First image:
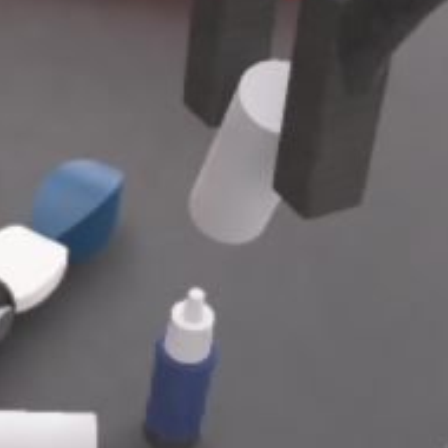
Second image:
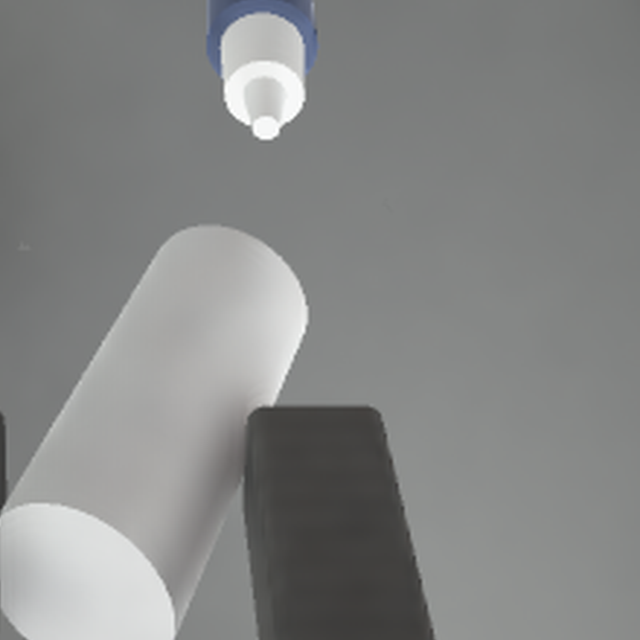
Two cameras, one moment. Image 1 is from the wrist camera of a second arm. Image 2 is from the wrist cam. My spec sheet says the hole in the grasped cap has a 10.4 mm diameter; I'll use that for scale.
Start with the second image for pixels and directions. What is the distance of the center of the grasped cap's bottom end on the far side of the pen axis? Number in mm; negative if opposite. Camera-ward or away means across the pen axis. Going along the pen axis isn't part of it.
+0.2
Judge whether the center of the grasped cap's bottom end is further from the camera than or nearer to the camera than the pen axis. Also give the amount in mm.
0.2 mm further
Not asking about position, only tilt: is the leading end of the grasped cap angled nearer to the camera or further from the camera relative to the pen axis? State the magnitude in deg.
4° further
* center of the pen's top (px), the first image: (196, 293)
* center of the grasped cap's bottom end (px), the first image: (227, 210)
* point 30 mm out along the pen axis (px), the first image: (219, 167)
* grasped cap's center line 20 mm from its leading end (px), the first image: (260, 144)
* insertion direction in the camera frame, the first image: [-0.06, 0.74, 0.67]
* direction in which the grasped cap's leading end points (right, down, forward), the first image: [-0.15, 0.49, 0.86]
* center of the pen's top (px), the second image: (266, 128)
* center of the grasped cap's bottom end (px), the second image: (228, 294)
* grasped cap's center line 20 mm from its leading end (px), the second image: (144, 460)
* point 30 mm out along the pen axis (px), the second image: (277, 350)
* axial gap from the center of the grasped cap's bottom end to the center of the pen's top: 23.5 mm
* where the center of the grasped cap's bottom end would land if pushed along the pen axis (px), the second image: (227, 129)
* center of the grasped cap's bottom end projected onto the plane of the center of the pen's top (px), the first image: (208, 306)
